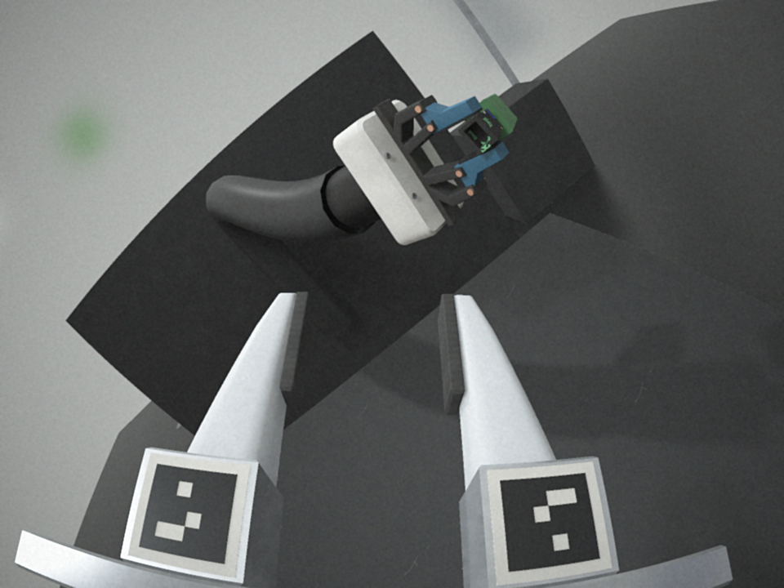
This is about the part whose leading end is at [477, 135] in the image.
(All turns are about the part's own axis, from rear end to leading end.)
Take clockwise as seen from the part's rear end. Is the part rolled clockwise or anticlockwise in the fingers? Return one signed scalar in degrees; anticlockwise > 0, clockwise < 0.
-11
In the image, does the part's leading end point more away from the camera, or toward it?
toward
